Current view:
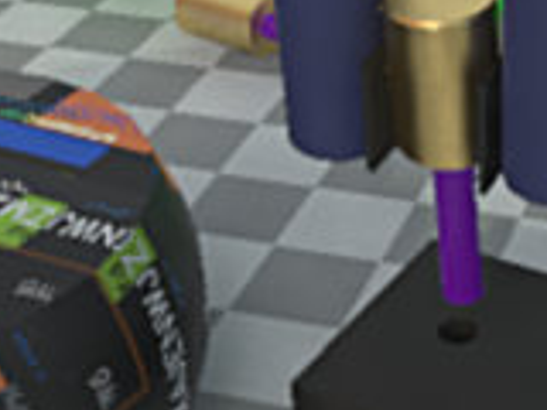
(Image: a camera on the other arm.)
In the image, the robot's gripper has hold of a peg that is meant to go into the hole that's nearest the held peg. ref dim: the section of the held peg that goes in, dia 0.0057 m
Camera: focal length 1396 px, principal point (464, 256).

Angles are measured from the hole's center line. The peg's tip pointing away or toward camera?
away
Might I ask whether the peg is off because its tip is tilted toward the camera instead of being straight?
No
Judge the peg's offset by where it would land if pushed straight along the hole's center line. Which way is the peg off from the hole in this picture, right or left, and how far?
Right, 0.9 mm
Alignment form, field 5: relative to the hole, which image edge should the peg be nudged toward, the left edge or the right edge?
Left edge
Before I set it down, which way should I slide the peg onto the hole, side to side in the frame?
Left
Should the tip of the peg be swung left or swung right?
It should be swung left.
